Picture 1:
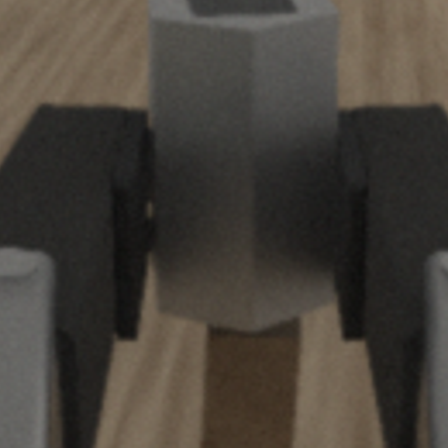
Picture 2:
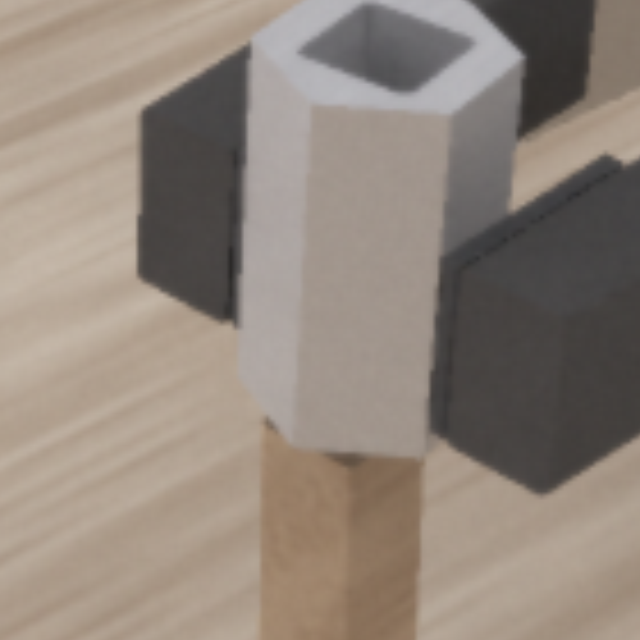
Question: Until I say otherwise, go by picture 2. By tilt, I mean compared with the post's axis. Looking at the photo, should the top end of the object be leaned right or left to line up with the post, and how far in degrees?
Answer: Left, 2°
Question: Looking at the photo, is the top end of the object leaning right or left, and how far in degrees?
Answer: Right, 2°
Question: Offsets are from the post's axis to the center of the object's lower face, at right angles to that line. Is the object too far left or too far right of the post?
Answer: right
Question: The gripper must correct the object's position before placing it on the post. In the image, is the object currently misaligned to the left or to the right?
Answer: To the right
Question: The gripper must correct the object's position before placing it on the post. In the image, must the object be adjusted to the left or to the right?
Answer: To the left
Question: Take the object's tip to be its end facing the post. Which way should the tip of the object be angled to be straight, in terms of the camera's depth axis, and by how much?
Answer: Toward the camera, 2°
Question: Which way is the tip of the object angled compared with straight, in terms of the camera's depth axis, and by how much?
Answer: Away from the camera, 2°
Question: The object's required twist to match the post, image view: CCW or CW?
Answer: CW
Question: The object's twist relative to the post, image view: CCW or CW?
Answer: CCW
